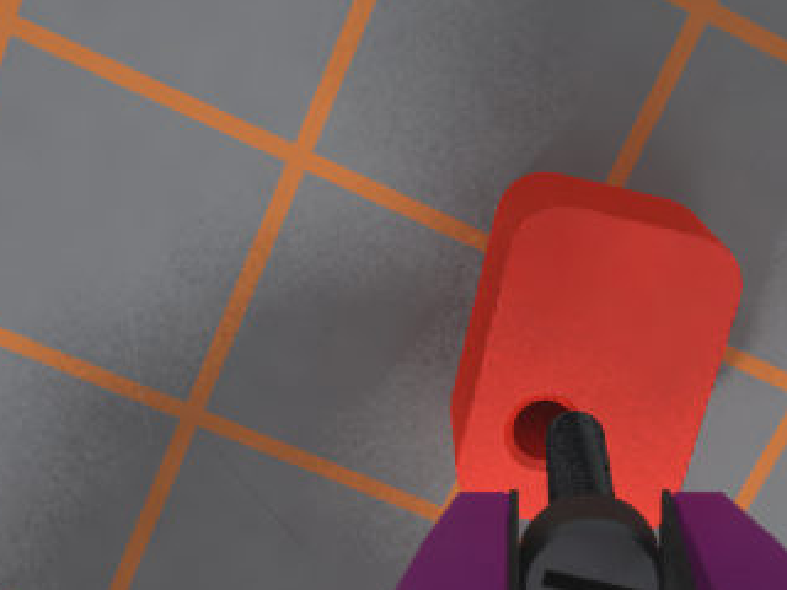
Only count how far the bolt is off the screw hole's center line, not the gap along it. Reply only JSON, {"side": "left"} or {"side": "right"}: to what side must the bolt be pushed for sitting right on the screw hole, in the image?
{"side": "left"}
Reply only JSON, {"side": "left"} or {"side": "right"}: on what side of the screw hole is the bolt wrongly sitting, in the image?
{"side": "right"}
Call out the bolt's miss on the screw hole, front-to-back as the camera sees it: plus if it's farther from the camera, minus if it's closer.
-6.6 mm
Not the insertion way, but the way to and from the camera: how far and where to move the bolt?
6.6 mm farther from the camera
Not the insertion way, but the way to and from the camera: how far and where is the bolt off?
6.6 mm too close to the camera
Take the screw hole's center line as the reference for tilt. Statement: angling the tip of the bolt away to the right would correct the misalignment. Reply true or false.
false
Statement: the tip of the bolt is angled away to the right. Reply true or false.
true
